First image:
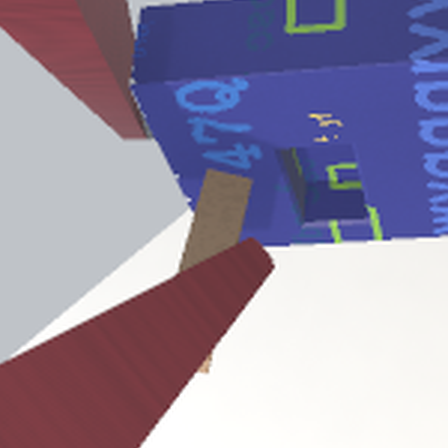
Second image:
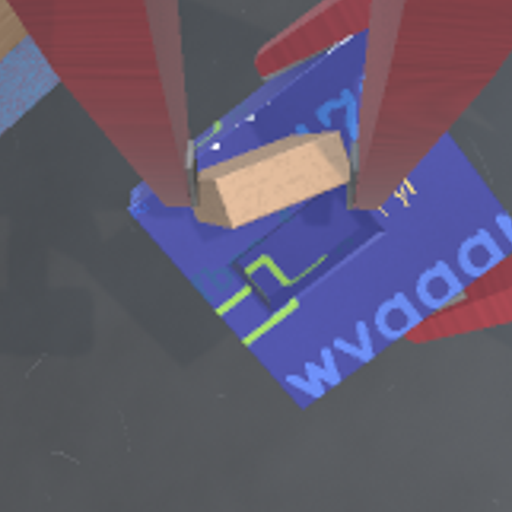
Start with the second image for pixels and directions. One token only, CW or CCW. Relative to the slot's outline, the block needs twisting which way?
CCW

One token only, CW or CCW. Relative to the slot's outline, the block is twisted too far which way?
CW

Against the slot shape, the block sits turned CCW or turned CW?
CW

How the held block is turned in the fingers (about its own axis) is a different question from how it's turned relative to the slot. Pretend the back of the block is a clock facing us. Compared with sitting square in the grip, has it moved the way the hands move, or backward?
It has moved backward, 21°.

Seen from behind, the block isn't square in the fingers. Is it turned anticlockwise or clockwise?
anticlockwise

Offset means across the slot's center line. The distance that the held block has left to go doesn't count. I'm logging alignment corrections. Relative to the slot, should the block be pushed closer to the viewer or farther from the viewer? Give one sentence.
It should be pushed farther from the viewer.

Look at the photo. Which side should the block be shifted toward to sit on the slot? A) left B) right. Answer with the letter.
B

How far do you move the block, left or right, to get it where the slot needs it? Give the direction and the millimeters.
6.8 mm right

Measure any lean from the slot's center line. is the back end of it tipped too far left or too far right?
right

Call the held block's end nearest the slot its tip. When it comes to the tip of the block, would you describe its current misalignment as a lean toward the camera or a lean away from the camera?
Away
